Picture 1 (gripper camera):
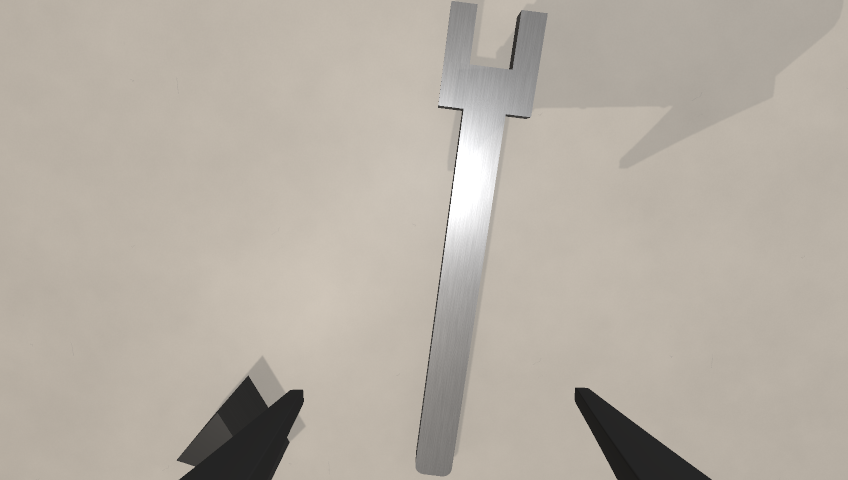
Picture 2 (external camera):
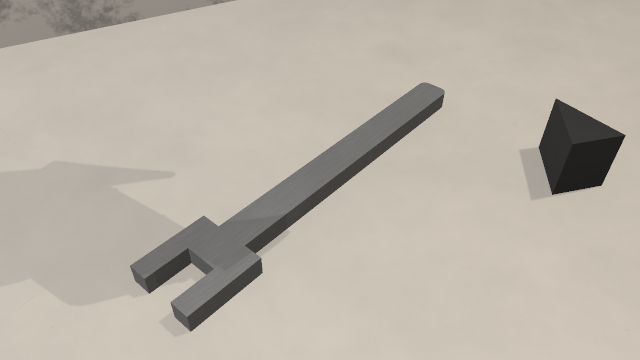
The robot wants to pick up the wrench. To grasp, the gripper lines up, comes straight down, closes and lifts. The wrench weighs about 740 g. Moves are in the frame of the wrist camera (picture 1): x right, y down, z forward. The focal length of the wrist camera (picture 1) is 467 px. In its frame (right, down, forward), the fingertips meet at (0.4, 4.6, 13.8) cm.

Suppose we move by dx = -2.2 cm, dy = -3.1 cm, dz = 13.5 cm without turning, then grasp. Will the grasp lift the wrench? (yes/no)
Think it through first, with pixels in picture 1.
Open fingertips: (325, 265) and (461, 263)
Their height above the table: 0.6 cm
Way in: a finger hits the wrench at (462, 263).
Answer: no

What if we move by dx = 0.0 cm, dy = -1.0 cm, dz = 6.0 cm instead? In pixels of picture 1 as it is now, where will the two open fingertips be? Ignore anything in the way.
(339, 325) and (528, 323)

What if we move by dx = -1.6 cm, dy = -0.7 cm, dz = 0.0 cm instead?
(248, 371) and (519, 369)
